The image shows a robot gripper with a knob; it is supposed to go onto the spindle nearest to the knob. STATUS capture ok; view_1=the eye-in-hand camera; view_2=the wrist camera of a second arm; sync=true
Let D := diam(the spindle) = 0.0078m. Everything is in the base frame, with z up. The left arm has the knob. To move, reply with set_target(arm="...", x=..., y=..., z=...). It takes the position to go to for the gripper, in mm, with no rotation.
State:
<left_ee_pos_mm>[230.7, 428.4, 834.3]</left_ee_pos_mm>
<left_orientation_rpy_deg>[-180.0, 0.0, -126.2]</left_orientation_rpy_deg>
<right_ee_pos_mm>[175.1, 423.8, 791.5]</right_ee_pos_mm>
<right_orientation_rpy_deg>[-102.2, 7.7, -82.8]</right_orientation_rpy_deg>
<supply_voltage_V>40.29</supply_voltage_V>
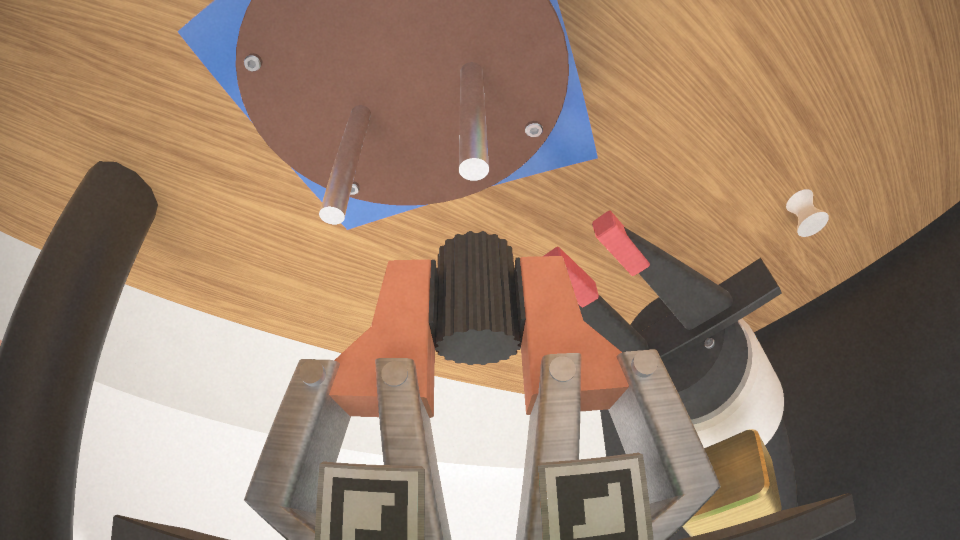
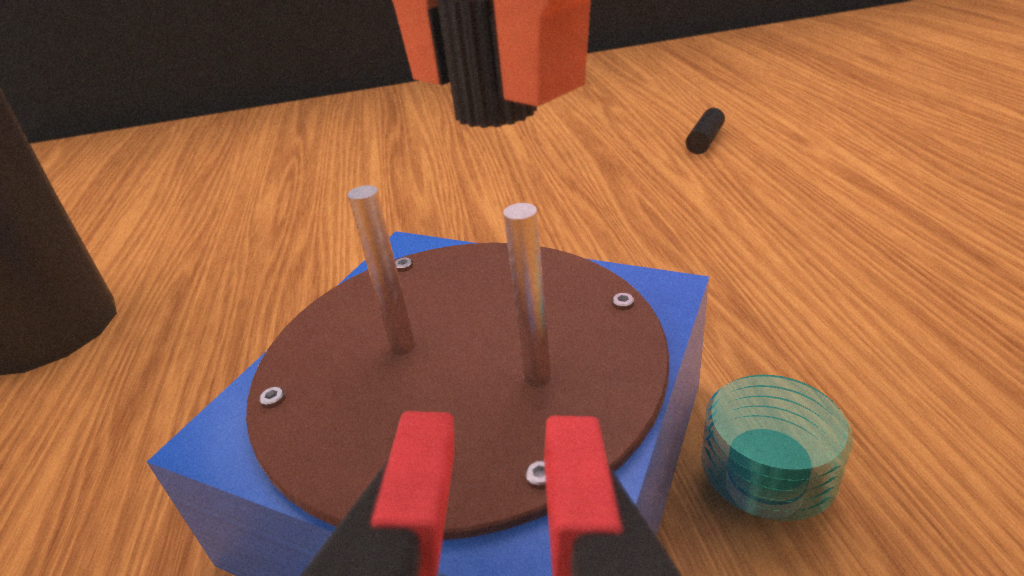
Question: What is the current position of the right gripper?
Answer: [175.1, 423.8, 791.5]
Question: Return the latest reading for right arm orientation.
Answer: [-102.2, 7.7, -82.8]
